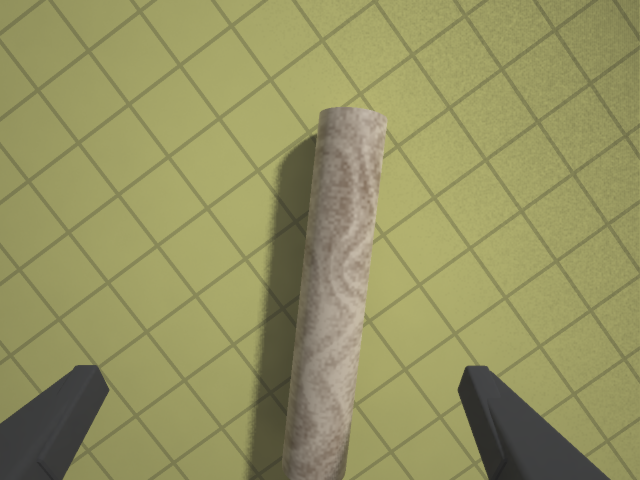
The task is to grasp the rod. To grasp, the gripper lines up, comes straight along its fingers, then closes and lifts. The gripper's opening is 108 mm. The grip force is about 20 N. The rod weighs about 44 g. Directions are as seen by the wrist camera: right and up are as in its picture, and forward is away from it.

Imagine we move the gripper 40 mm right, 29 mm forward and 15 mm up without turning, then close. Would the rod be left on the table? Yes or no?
No

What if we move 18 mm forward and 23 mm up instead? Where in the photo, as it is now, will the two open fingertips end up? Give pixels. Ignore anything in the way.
(134, 294) and (440, 295)

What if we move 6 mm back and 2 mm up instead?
(93, 379) and (467, 379)

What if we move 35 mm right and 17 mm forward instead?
(232, 359) and (540, 359)

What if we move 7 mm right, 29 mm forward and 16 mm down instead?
(168, 391) and (450, 391)
